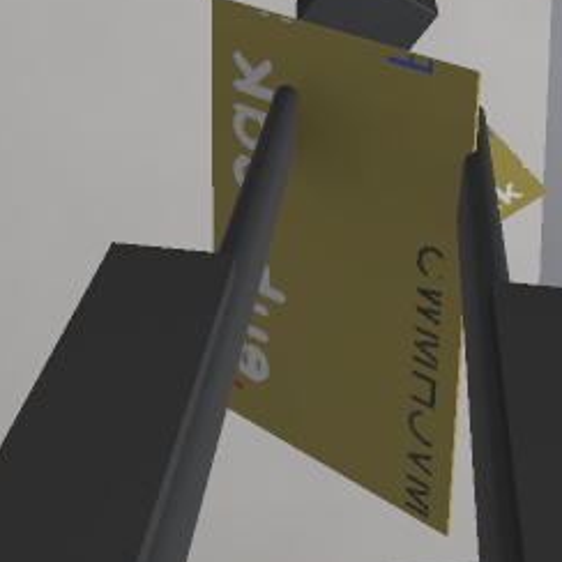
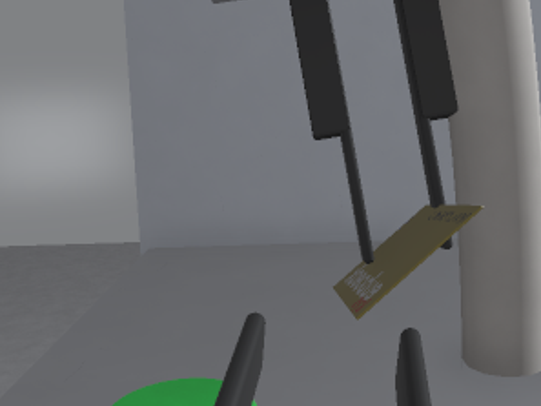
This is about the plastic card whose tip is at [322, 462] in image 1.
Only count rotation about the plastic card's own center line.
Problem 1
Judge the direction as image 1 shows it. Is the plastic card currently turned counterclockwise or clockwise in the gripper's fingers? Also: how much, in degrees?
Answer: clockwise, 31°
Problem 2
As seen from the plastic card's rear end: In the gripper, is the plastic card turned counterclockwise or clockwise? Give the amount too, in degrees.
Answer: clockwise, 31°
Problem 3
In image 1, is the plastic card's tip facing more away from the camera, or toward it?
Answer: away
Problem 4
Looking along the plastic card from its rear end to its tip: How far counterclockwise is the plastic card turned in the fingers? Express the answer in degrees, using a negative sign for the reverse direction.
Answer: -31
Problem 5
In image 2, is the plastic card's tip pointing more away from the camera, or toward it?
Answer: toward
